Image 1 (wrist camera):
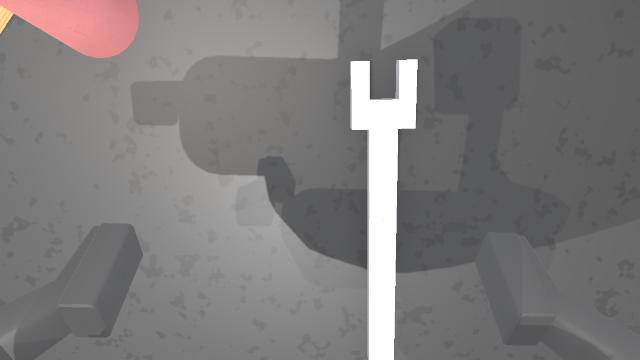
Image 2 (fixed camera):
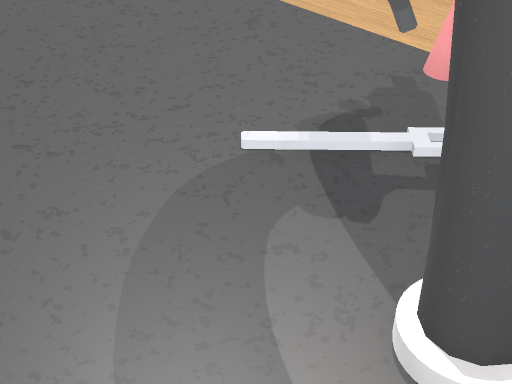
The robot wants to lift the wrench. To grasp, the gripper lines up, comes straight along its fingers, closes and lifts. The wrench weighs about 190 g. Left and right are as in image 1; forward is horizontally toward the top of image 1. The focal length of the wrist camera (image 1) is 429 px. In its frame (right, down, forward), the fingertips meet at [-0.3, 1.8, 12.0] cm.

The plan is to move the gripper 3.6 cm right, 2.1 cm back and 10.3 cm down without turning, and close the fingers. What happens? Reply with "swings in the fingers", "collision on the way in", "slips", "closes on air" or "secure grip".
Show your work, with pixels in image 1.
Open fingertips: [291, 200] and [471, 205]
Their height above the table: 0.8 cm
Way in: clear.
The fingers overlap it by 0.3 cm from their tips.
Width at the pads: 1.4 cm
Once gripped, the pads press on it about 5° from head-on.
Weight: about 190 g
Center of mass: [381, 212]
The pads can hold that.
Answer: secure grip
